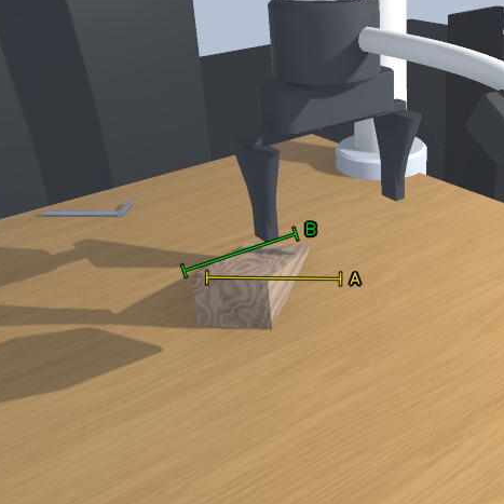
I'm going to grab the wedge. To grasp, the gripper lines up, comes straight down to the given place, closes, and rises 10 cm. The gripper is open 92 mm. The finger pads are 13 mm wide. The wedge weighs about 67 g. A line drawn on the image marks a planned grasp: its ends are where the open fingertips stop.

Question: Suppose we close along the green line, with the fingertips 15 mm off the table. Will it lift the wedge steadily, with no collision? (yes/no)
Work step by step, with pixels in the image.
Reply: Open fingertips: (184, 270) and (295, 233)
Way in: clear.
The fingers overlap it by 4 mm from their tips.
They meet a corner or a slope.
That's too steep for friction to hold.
Answer: no
